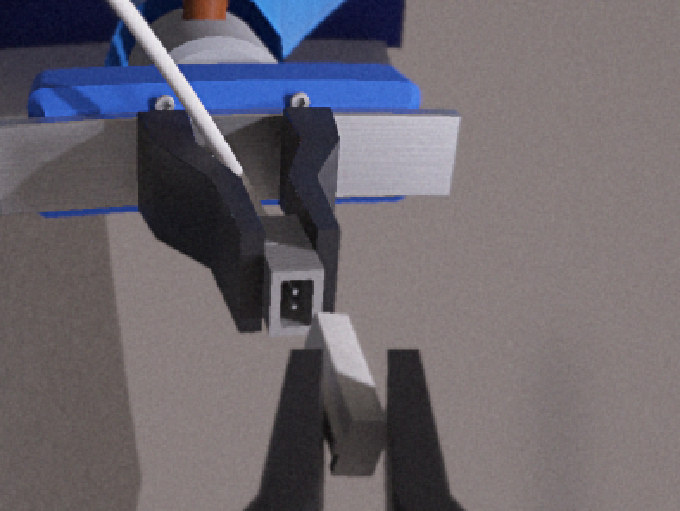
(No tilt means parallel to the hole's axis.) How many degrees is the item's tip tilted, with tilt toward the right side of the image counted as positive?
3.5°
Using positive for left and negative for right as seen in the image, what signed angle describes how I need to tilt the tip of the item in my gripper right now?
3.5°
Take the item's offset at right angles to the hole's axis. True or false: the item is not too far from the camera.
True
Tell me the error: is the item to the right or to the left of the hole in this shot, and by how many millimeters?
To the right, 2 millimeters
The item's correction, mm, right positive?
-2 mm
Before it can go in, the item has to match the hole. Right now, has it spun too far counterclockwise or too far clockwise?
clockwise
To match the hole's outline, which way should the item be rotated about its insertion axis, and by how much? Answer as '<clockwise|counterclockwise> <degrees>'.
counterclockwise 9.8
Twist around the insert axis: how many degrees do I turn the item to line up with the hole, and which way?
9.8°, counterclockwise
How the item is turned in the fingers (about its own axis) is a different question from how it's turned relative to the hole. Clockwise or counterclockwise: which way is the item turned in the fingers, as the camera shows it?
clockwise
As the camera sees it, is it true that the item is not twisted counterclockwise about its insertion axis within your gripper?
Yes
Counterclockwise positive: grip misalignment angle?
-16.2°
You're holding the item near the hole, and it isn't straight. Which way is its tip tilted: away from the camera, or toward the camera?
toward
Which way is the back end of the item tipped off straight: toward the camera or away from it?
The back end is tipped away from the camera.
